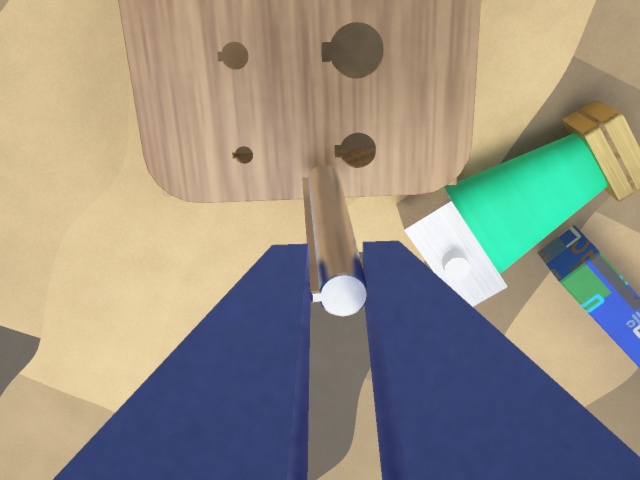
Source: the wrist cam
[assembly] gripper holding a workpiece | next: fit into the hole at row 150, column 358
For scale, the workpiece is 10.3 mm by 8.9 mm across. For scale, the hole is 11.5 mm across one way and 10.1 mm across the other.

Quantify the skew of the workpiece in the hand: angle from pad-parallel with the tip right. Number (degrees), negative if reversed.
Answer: -3
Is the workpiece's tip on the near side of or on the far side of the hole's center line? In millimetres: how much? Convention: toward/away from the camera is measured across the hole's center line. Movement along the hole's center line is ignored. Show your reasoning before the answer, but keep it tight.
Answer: Tip at (323, 180), hole at (358, 150)
Gap along the axis ≈ 6.5 mm
Pushed straight in, it lands at (323, 172)
Its miss has a component of 17.2 px to the far side
Scale that way ≈ 3.44 px/mm
Offset = 17.2 / 3.44 = 5.0 mm
Answer: far side, 5.0 mm
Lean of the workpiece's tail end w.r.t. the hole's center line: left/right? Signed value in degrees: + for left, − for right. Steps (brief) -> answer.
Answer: Tip at (323, 180)
50 mm back along its center line: (337, 262)
If it were straight, that would be at (327, 265)
The difference has a component of 10.7 px right
At about 5.07 px/mm, that's 10.7 / 5.07 = 2.1 mm
Its tail end leans asin(2.1 / 50) = 2° that way, so its tip points left
Answer: -2
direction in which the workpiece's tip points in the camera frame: [-0.05, -0.40, 0.92]
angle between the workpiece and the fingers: 3°
